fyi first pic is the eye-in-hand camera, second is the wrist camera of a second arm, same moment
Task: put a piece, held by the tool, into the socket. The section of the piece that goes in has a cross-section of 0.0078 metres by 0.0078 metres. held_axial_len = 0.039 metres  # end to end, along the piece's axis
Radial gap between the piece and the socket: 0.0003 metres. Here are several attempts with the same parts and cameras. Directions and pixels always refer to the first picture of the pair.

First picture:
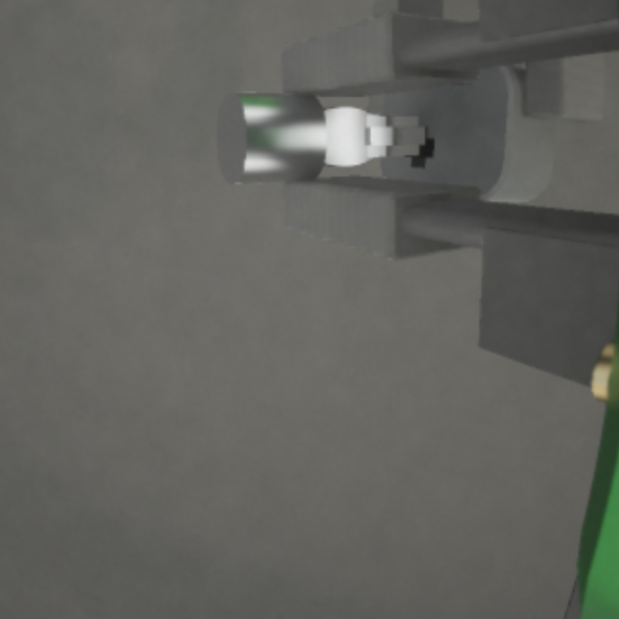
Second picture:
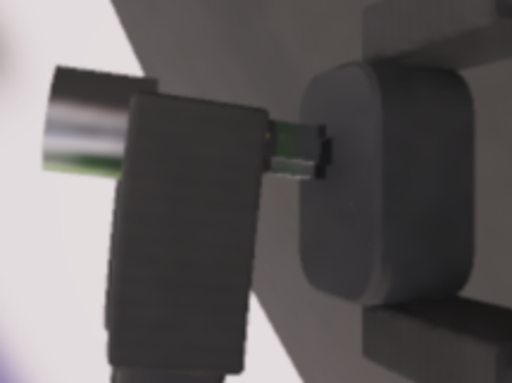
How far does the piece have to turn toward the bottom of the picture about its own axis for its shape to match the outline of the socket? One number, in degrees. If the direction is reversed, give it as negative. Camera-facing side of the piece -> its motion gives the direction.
+1
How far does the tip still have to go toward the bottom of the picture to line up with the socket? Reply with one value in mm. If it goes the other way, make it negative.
+2
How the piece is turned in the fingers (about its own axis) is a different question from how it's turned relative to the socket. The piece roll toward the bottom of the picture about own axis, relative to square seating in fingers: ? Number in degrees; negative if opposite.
0
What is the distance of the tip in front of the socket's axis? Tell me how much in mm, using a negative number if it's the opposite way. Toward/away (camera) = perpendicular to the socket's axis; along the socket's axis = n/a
0
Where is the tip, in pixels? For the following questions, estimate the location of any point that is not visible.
(413, 135)
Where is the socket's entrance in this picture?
(419, 147)
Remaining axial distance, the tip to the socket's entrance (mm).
2 mm

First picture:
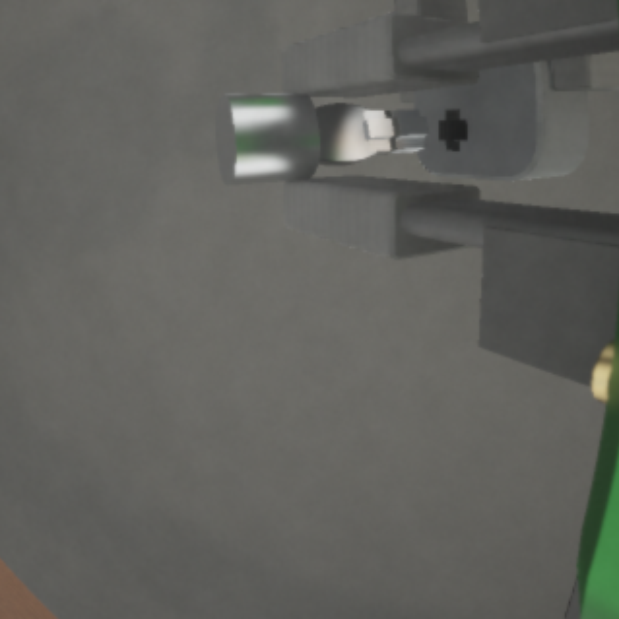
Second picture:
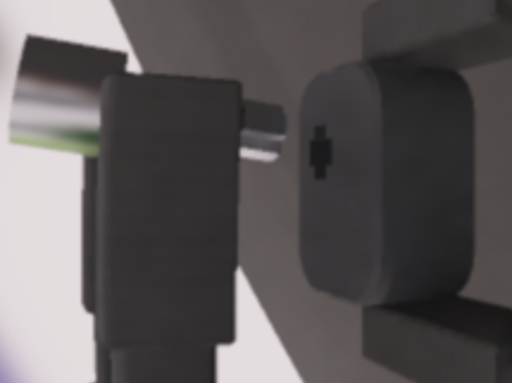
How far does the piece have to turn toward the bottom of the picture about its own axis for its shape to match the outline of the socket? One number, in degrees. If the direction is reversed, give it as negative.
+15
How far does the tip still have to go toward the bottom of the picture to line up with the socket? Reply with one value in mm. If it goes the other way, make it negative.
0
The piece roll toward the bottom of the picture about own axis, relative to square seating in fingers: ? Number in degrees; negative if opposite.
-14
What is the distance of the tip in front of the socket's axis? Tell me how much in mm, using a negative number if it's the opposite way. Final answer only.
-3
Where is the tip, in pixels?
(418, 130)
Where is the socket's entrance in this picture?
(452, 130)
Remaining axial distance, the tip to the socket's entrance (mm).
7 mm

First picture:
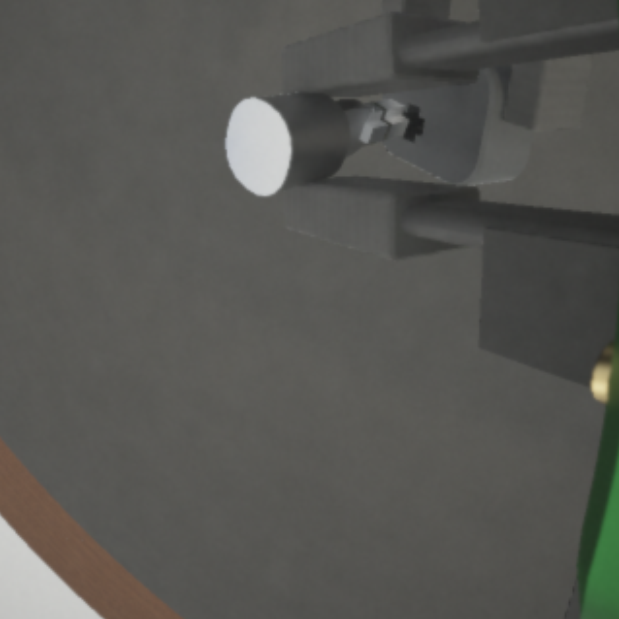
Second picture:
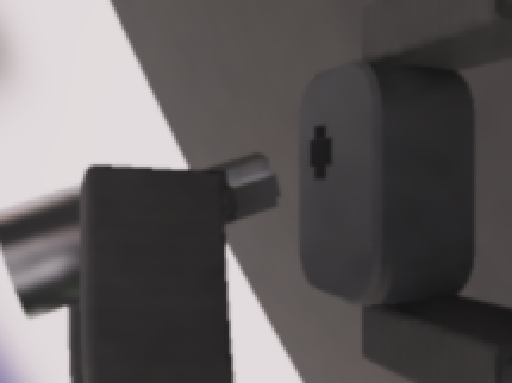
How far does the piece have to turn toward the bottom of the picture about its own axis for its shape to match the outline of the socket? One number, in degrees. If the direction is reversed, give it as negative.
-13
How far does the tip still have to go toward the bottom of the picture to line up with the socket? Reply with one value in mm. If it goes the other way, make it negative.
+1
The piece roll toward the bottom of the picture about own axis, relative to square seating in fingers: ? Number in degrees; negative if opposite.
+29
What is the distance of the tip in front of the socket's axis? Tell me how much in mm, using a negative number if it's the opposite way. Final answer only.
+5
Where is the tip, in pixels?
(393, 118)
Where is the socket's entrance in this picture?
(411, 123)
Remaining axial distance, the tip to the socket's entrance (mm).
9 mm
